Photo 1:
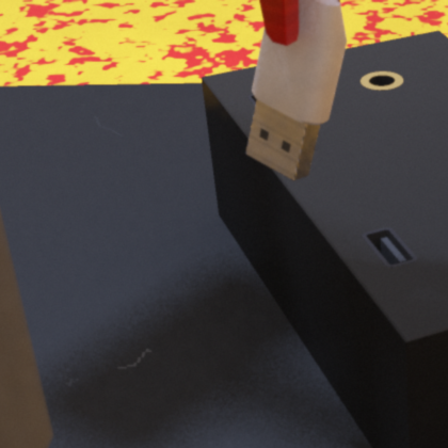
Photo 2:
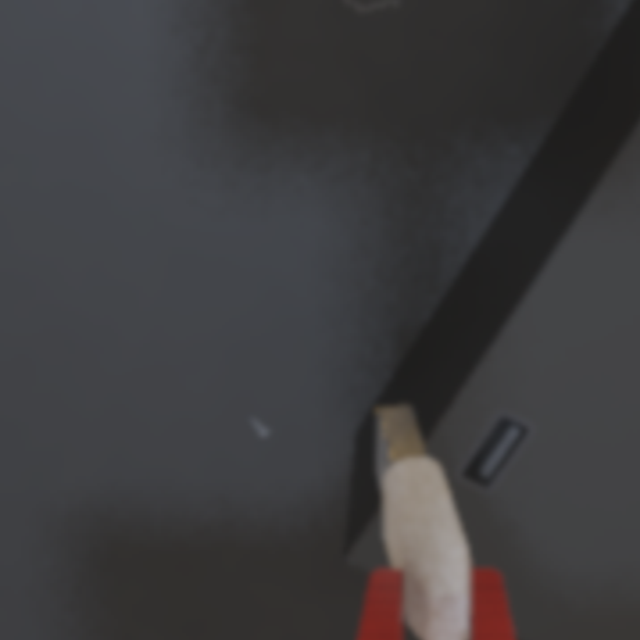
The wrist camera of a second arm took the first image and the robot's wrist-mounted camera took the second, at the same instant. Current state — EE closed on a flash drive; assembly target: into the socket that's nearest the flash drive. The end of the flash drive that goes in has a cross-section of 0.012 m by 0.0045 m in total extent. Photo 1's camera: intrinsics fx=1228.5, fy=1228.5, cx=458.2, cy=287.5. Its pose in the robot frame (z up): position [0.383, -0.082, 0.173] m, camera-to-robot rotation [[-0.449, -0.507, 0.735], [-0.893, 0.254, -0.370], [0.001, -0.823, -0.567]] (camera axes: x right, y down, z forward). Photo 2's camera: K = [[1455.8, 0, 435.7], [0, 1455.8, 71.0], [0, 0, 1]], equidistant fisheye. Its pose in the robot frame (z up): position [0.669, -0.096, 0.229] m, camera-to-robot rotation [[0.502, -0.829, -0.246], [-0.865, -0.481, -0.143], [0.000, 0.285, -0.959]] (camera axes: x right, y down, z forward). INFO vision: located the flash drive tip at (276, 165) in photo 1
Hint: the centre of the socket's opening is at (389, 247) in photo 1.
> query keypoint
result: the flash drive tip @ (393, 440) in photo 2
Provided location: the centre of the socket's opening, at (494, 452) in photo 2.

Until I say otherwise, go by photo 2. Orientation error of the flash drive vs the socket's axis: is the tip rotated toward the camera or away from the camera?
toward
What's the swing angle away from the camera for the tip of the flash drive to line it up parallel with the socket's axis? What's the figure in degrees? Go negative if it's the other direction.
11
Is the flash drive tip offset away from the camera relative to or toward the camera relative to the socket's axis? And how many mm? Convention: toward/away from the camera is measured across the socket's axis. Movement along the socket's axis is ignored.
toward, 14.9 mm
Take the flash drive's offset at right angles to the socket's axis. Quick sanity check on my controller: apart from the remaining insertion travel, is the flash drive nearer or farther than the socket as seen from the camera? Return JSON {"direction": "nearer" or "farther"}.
{"direction": "nearer"}
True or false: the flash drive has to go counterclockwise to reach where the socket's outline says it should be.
False.
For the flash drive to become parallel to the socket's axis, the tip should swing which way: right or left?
right
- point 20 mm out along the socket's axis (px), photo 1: (385, 158)
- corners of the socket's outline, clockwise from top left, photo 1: (365, 235), (387, 229), (413, 259), (390, 265)
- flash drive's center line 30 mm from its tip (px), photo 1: (309, 13)
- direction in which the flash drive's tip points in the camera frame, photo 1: [-0.26, 0.84, 0.48]
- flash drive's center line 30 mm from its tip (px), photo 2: (441, 602)
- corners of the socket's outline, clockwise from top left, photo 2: (502, 414), (530, 428), (487, 489), (459, 475)
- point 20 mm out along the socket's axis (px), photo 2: (500, 527)
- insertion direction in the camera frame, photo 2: [0.00, -0.28, 0.96]
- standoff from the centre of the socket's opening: 20.7 mm
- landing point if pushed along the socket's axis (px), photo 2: (397, 367)
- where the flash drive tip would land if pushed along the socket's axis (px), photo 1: (285, 258)
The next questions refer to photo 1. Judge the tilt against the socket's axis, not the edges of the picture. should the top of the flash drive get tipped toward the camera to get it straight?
yes
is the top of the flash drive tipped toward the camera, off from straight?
no
